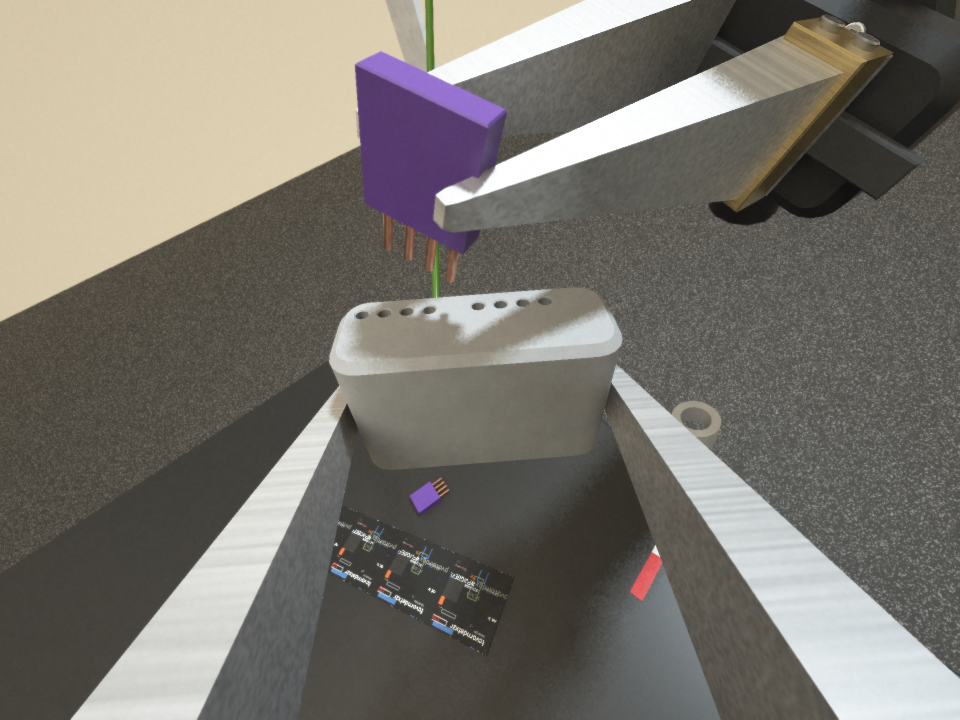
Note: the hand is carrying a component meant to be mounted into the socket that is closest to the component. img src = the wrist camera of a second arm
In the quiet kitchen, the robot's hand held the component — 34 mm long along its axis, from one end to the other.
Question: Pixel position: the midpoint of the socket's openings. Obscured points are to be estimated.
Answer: [395, 311]
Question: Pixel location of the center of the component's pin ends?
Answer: [418, 262]
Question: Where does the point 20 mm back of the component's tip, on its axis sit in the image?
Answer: [425, 177]
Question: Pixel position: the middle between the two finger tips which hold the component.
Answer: [397, 167]
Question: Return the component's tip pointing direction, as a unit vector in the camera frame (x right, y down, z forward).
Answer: [-0.18, 0.52, 0.84]
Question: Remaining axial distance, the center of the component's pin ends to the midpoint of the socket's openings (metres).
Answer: 0.0105 m
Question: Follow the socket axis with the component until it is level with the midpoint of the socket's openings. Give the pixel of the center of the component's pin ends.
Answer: [425, 303]
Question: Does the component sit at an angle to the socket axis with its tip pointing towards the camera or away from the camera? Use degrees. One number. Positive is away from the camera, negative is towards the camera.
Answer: 17
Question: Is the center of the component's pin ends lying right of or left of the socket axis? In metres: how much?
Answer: 0.0071 m right
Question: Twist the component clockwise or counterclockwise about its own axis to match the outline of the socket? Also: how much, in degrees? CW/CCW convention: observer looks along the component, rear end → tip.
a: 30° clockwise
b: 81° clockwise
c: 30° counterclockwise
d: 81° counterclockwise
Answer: c
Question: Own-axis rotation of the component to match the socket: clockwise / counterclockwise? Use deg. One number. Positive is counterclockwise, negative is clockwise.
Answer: 30
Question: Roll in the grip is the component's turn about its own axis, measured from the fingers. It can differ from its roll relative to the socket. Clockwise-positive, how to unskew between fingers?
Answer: +25°
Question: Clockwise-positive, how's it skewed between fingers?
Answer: -25°
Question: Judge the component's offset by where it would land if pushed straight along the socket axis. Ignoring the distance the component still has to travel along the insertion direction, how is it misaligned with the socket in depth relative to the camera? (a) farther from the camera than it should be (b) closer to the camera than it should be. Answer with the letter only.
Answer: a
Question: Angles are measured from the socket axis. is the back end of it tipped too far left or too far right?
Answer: right
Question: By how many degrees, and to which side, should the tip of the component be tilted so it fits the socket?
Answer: 9° to the right
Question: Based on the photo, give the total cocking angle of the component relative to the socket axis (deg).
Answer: 19
